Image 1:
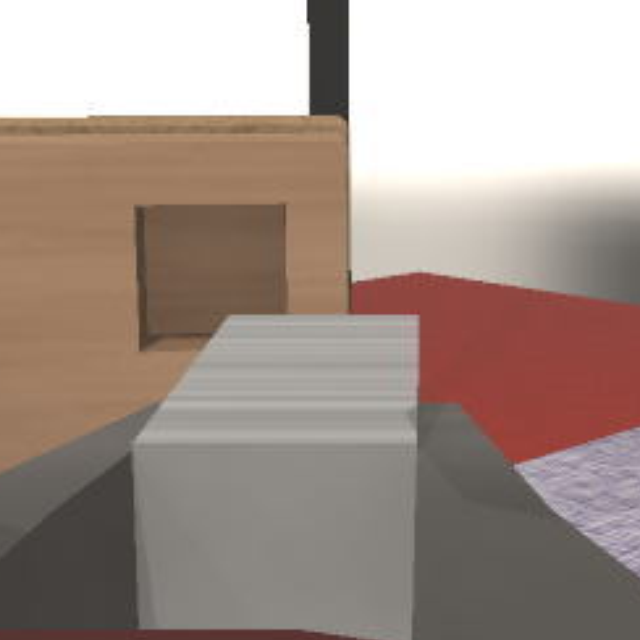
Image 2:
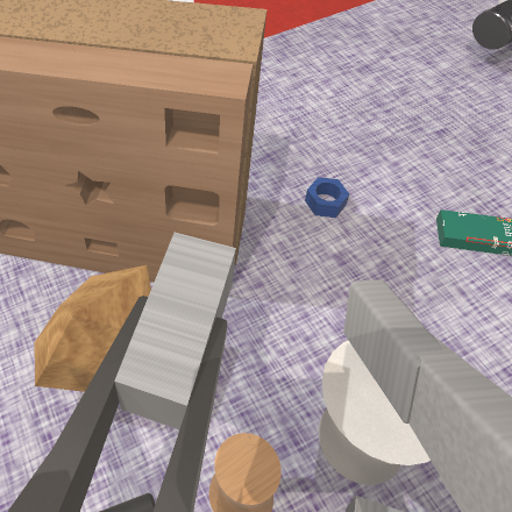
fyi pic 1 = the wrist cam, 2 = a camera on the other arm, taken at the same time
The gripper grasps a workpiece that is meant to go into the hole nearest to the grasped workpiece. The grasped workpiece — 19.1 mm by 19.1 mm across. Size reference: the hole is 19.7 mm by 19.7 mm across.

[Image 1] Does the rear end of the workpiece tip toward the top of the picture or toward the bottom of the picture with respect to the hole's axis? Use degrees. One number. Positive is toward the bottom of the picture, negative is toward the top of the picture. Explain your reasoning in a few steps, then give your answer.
Tip at (325, 407)
30 mm back along its center line: (299, 497)
If it were straight, that would be at (337, 498)
The difference has a component of 1.3 px toward the top of the picture
At about 11.89 px/mm, that's 1.3 / 11.89 = 0.1 mm
Its rear end leans asin(0.1 / 30) = 0° that way
=> 0
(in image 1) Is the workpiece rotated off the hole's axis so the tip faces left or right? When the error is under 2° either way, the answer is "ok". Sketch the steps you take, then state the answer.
Tip at (325, 407)
30 mm back along its center line: (299, 497)
If it were straight, that would be at (337, 498)
The difference has a component of 37.8 px left
At about 12.41 px/mm, that's 37.8 / 12.41 = 3.0 mm
Its rear end leans asin(3.0 / 30) = 6° that way, so its tip points right
=> right
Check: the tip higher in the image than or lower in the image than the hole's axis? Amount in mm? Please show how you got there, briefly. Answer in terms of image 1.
Tip at (325, 407), hole at (212, 278)
Gap along the axis ≈ 48.0 mm
Pushed straight in, it lands at (313, 320)
Its miss has a component of 43.6 px toward the bottom of the picture
Scale that way ≈ 7.36 px/mm
Offset = 43.6 / 7.36 = 5.9 mm
=> 5.9 mm lower
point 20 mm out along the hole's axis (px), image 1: (204, 304)
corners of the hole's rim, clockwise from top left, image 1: (134, 205), (285, 203), (287, 349), (139, 352)
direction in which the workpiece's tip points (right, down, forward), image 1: [0.00, -0.17, 0.98]
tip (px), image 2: (204, 257)
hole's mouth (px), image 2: (191, 131)
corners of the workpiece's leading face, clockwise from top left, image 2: (174, 232), (236, 248), (232, 282), (175, 266)
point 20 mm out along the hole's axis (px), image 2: (180, 172)
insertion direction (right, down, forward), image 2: [0.24, -0.72, 0.65]
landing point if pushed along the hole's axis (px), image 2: (228, 148)
